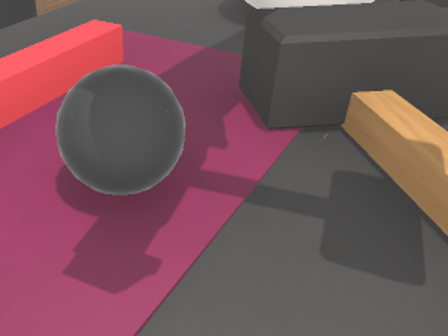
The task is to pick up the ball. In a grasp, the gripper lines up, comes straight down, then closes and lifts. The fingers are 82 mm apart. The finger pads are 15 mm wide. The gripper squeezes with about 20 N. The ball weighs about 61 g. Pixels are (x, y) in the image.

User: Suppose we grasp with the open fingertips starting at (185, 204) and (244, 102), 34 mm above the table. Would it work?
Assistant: No.
